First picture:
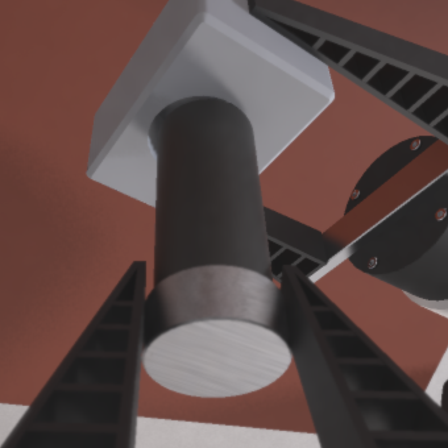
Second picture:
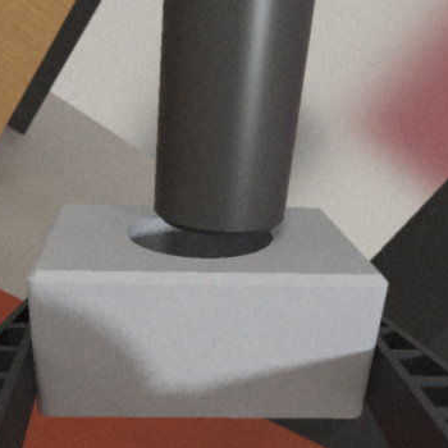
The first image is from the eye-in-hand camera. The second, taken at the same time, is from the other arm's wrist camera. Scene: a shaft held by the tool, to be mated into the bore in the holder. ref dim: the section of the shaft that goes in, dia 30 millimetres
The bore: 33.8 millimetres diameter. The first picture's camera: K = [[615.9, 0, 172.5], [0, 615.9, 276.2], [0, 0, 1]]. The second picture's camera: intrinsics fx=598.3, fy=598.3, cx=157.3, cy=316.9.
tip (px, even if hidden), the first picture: [205, 136]
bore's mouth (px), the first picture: [200, 140]
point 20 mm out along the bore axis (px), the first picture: [201, 183]
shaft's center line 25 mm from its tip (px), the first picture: [208, 191]
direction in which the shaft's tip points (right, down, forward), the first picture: [0.00, -0.77, 0.64]
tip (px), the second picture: [217, 218]
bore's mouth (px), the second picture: [199, 232]
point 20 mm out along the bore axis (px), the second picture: [204, 144]
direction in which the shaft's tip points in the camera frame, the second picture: [-0.05, 0.90, 0.44]
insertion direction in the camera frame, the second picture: [-0.02, 0.90, 0.44]
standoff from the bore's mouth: 3.1 mm
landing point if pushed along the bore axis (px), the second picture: [216, 231]
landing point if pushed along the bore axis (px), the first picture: [205, 130]
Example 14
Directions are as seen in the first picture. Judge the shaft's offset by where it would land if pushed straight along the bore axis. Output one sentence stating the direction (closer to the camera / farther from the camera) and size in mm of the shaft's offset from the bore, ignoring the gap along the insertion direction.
The shaft is 3.9 mm closer to the camera.
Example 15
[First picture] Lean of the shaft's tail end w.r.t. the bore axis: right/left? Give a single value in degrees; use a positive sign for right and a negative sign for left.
1
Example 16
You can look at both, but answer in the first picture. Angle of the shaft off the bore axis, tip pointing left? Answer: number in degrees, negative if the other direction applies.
1
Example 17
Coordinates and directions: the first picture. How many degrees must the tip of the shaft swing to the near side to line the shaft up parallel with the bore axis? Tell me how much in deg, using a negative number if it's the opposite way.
1
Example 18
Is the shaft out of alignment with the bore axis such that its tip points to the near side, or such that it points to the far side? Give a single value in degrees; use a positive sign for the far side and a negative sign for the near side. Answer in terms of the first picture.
1
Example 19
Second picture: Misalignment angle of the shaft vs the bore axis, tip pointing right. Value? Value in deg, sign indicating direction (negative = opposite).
-1
